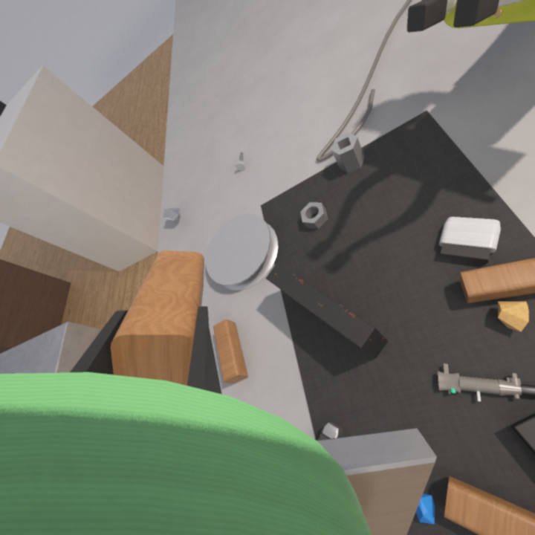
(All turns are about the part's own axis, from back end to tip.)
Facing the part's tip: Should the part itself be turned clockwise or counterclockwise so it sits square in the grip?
clockwise
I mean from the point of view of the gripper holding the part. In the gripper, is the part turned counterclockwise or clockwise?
clockwise
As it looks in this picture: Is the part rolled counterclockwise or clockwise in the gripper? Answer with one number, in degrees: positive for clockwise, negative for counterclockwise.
4.6
